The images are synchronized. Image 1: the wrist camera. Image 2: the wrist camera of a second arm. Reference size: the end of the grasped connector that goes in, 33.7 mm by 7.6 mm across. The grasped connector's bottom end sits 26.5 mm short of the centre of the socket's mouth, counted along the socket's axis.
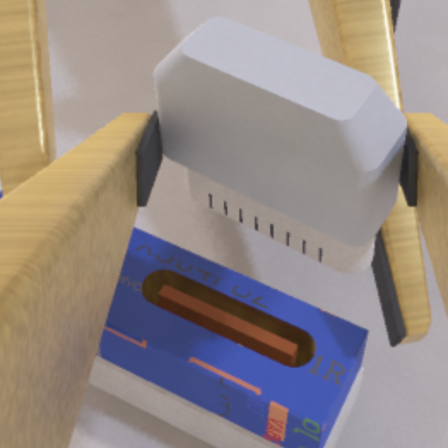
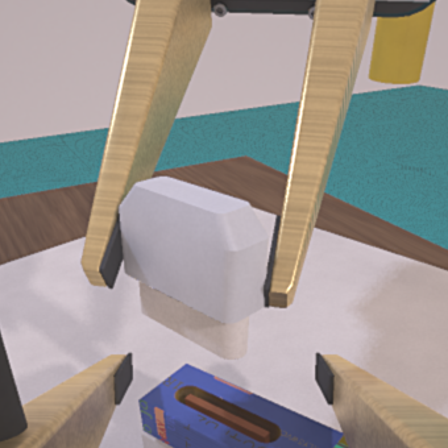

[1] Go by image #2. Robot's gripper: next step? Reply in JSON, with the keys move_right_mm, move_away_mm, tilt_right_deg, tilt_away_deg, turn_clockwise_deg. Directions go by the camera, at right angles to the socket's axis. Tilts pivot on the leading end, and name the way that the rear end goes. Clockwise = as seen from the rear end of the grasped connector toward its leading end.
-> {"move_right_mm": 7.3, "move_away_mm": -1.3, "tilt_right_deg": -4, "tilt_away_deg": 0, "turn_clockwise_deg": -6}

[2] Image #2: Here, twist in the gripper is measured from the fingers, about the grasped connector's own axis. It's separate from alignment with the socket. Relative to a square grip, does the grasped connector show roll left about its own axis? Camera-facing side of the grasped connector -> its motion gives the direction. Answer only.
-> Yes
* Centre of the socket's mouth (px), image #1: x=226, y=316
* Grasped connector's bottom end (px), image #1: x=276, y=219
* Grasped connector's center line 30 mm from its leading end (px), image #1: x=276, y=86
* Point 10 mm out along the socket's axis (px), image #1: x=228, y=282
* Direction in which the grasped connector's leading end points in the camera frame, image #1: [0.00, 0.74, 0.67]
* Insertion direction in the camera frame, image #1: [-0.06, 0.76, 0.65]
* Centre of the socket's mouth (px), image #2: x=225, y=412
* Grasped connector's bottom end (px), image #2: x=191, y=329
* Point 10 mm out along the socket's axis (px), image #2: x=223, y=383
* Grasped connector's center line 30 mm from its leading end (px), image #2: x=189, y=212
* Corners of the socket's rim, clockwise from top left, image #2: x=169, y=397, x=187, y=382, x=286, y=428, x=269, y=447
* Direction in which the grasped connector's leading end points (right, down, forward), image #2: [-0.02, 0.86, 0.51]
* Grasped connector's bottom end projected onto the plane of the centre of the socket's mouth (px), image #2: x=198, y=411
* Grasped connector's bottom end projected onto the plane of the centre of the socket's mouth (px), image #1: x=267, y=314

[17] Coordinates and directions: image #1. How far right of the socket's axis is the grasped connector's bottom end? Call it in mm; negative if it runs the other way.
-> 7.3

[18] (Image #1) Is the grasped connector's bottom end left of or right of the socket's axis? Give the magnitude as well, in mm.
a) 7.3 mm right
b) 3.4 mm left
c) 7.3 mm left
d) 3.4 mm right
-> a

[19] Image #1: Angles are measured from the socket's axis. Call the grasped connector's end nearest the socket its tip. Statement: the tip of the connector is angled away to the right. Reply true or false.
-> true

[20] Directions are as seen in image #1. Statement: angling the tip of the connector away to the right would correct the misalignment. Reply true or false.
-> false
